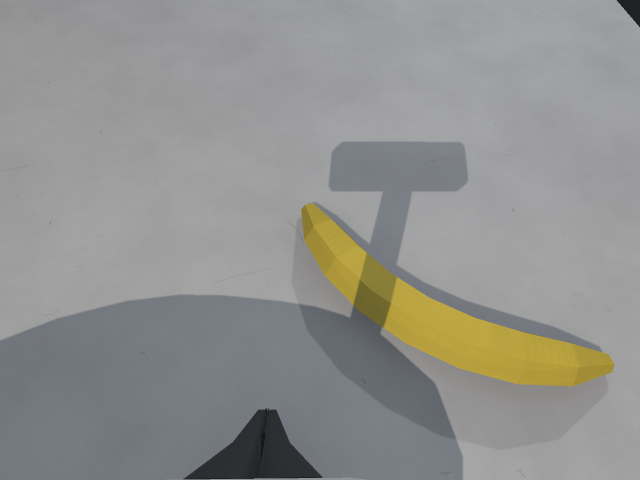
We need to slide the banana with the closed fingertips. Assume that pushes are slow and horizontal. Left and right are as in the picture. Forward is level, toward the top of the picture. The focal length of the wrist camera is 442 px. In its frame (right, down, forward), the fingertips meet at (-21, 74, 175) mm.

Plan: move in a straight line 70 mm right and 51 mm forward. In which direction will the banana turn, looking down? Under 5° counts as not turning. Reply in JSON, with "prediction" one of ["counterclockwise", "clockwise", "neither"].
{"prediction": "neither"}
